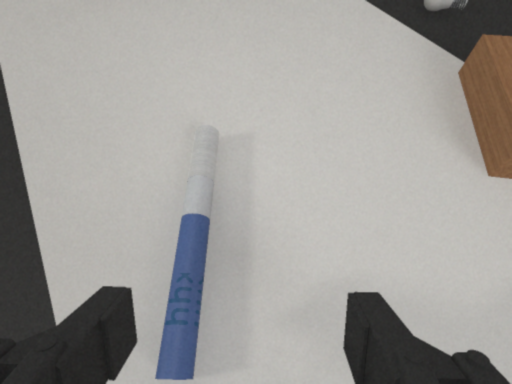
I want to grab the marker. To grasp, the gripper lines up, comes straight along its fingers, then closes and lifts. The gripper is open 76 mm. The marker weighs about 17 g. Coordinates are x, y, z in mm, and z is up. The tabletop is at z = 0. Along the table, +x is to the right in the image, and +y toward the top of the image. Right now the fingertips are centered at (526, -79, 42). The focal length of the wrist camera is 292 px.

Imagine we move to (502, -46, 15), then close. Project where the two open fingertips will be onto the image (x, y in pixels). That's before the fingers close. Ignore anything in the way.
(122, 252) and (273, 255)

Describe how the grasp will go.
It's held firmly, and lifts cleanly.

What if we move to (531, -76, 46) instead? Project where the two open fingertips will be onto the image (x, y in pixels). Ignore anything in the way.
(146, 303) and (360, 309)

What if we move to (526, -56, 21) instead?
(161, 267) and (324, 271)
